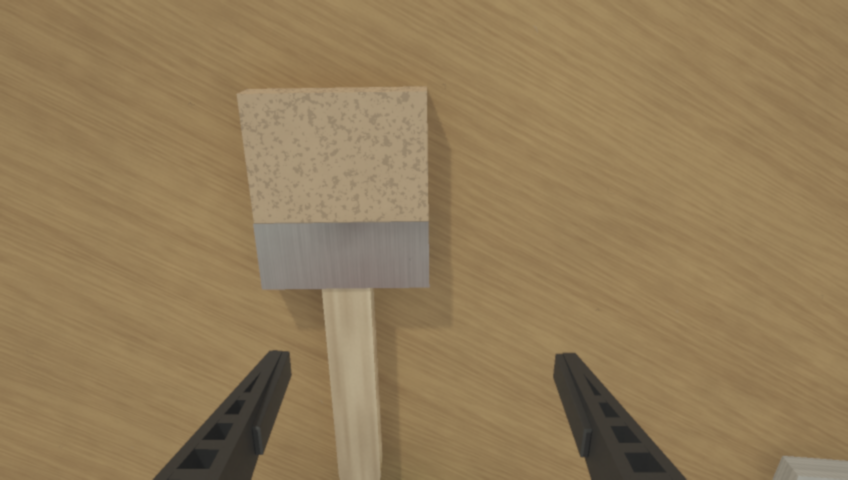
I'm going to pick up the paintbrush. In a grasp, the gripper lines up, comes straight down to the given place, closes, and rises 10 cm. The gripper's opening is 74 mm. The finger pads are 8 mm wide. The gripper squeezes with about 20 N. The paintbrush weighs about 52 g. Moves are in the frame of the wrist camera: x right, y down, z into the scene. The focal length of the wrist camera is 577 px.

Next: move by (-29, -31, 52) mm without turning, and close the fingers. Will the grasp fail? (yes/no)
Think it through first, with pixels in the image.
Open fingertips: (245, 249) and (445, 251)
Their height above the table: 8 mm
Way in: clear.
The fingers overlap it by 5 mm from their tips.
Width at the pads: 62 mm
Once gripped, the pads press on it head-on.
Weight: about 52 g
Center of mass: (346, 263), 6 mm horizontally from the middle of where it's gripped
The pads can hold that.
Answer: no
